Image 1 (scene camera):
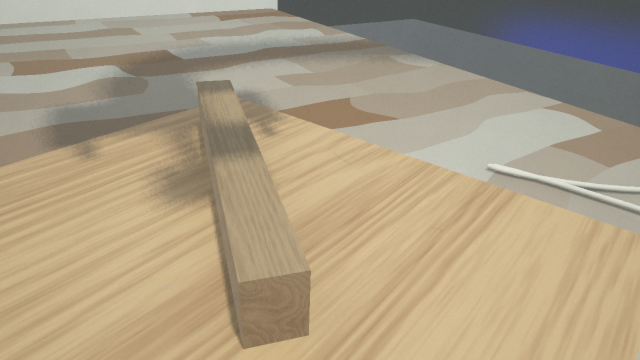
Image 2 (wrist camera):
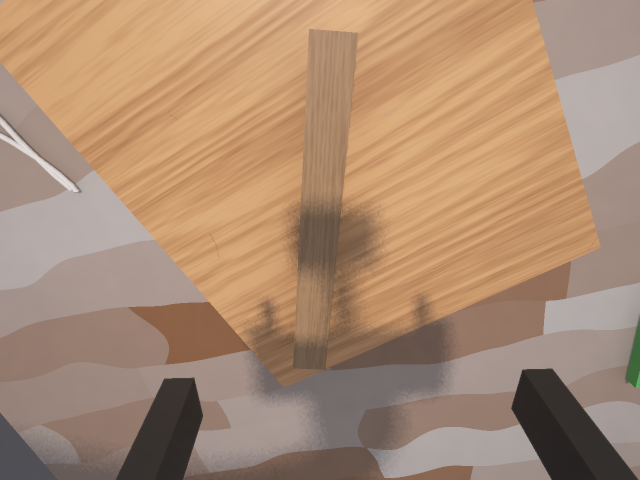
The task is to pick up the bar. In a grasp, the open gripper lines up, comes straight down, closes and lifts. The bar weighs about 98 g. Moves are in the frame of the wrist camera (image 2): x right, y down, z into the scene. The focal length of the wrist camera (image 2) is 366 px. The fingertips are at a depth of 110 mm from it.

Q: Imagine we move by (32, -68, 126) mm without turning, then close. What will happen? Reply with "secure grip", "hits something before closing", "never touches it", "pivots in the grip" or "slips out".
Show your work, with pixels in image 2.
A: Open fingertips: (312, 206) and (460, 202)
Their height above the table: 13 mm
Way in: a finger hits the bar at (311, 205).
Answer: hits something before closing

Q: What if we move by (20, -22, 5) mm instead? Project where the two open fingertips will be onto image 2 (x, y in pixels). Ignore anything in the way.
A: (268, 318) and (570, 310)

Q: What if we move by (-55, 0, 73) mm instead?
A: (137, 333) and (327, 328)

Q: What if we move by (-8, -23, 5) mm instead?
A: (178, 317) and (481, 309)

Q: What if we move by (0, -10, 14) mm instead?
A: (213, 349) and (493, 342)

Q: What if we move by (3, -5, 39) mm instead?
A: (238, 344) and (472, 338)

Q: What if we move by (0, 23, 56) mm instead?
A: (240, 394) and (449, 389)

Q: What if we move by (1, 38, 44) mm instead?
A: (236, 442) and (462, 436)
